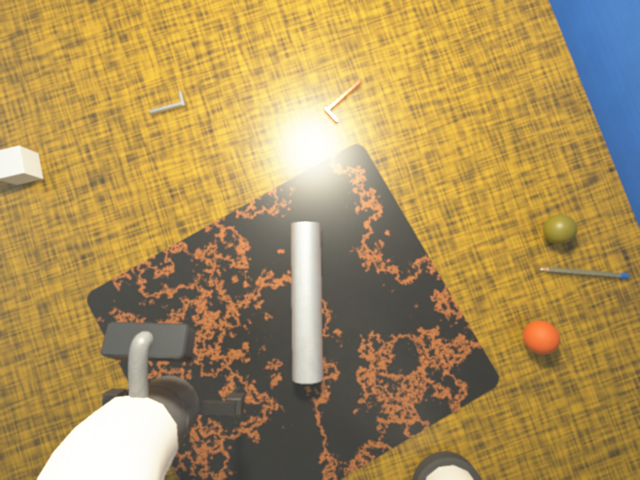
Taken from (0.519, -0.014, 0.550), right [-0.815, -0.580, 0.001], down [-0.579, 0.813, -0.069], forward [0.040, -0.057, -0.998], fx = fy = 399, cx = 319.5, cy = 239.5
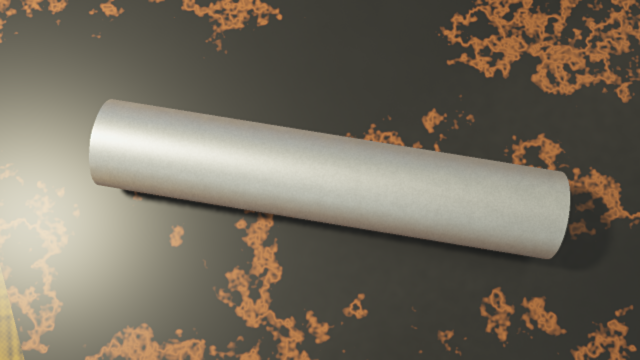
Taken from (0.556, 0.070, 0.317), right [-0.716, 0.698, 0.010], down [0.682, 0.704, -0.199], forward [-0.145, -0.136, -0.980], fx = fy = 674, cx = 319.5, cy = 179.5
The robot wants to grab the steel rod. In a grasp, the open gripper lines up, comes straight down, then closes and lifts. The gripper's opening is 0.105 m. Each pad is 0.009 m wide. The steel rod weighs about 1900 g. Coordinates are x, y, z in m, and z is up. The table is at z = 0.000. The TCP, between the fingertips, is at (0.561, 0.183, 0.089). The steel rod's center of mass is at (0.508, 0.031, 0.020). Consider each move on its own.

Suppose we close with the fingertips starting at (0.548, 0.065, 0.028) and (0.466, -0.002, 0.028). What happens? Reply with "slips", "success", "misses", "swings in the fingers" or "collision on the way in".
slips

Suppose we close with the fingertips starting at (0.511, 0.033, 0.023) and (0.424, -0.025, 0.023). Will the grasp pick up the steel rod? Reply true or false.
false
